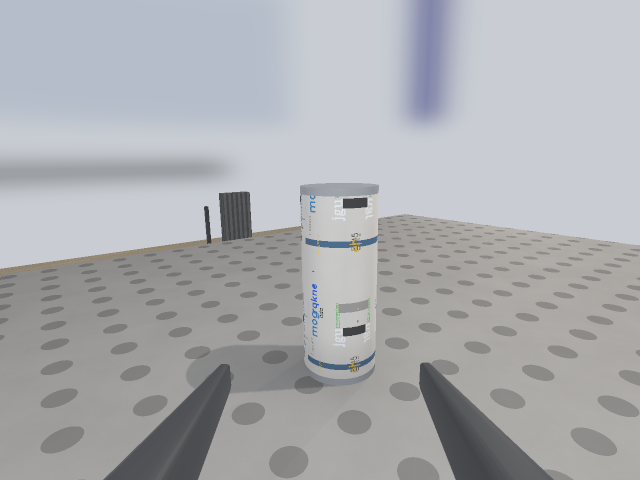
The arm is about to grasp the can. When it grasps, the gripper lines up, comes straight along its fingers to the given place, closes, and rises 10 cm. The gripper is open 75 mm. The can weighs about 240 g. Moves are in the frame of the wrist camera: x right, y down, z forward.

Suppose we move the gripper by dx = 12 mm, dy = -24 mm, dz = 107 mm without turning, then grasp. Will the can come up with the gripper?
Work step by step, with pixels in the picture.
Open fingertips: (286, 283) and (394, 282)
Their height above the table: 67 mm
Way in: clear.
The fingers overlap it by 20 mm from their tips.
Width at the pads: 50 mm
Once gripped, the pads press on it about 15° from head-on.
Weight: about 240 g
Center of mass: (339, 279)
The pads can hold that.
Answer: Yes.

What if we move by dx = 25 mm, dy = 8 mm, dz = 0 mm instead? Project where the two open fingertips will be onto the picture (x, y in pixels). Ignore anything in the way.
(292, 396) and (481, 395)

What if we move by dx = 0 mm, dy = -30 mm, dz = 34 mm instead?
(247, 289) and (400, 288)

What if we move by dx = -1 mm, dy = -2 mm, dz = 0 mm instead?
(228, 370) and (417, 369)

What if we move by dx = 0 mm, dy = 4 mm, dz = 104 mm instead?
(268, 324) and (377, 323)

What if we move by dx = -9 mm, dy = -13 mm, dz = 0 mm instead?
(208, 343) and (397, 341)

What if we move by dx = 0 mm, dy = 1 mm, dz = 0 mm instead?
(230, 378) and (419, 376)

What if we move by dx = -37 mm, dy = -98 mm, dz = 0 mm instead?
(136, 129) and (325, 127)
